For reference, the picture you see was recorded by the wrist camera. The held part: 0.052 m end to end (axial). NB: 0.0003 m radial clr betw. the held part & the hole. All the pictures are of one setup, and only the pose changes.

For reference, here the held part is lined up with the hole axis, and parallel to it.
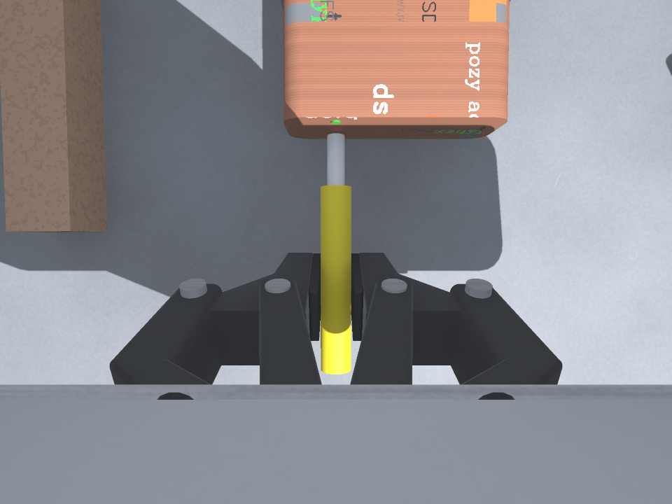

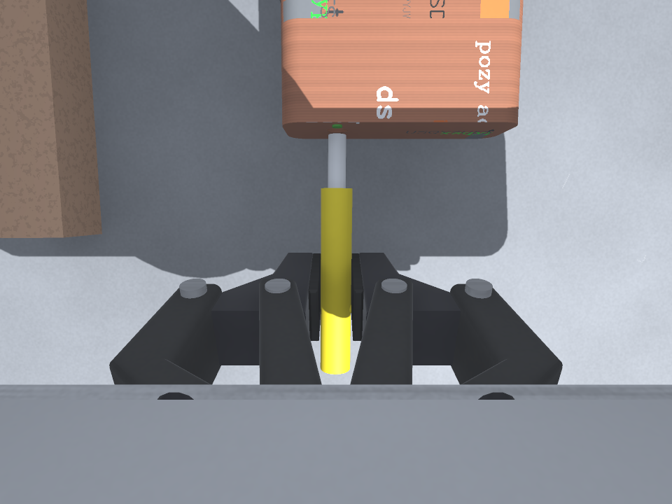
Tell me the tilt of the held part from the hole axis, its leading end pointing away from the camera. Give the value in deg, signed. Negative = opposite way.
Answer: -2
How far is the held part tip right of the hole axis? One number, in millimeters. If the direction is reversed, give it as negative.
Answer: 0.0
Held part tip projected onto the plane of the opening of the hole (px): (337, 131)

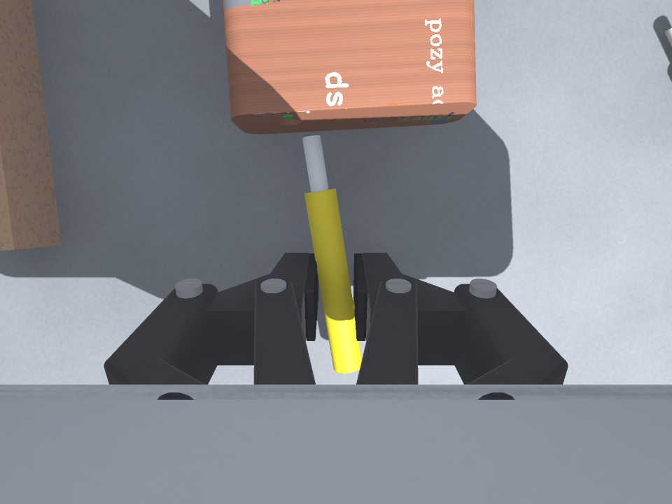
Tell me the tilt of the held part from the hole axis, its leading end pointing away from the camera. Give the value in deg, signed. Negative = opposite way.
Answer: -5
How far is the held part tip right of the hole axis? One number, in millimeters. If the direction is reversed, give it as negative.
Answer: 4.0
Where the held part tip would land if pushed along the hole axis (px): (310, 124)

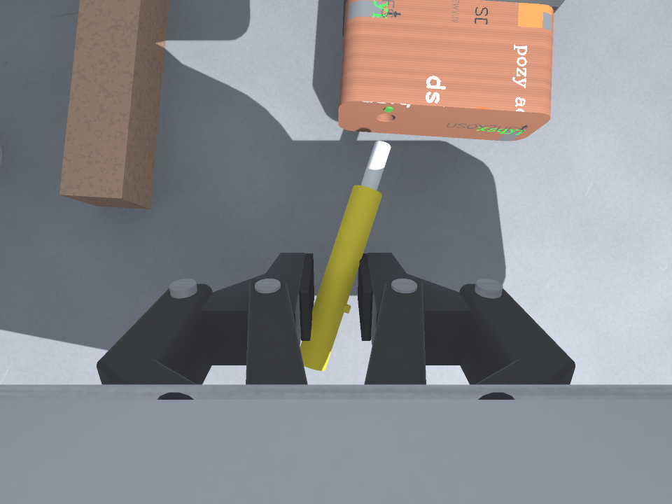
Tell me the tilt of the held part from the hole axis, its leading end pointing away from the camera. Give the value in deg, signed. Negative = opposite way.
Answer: 2
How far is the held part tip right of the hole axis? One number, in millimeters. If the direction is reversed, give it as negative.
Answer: -0.3
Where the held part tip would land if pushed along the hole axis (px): (384, 115)

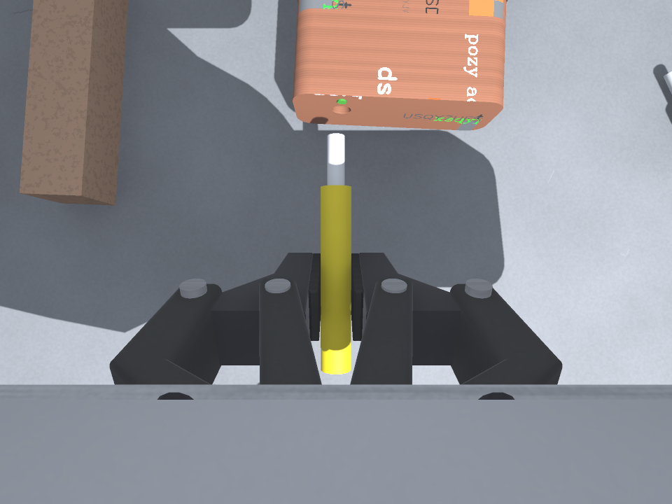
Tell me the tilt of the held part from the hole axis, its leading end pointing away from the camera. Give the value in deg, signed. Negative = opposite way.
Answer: -4
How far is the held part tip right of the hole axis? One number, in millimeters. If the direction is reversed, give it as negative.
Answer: -1.0
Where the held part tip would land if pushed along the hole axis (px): (337, 101)

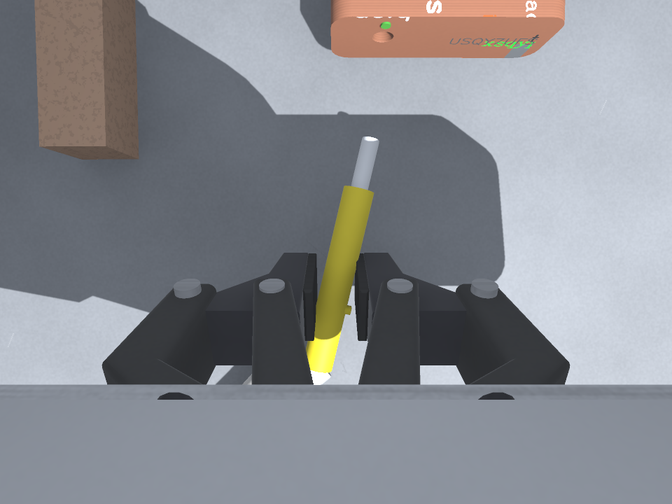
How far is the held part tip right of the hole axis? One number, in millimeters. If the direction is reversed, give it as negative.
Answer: -2.4
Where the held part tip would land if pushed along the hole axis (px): (371, 41)
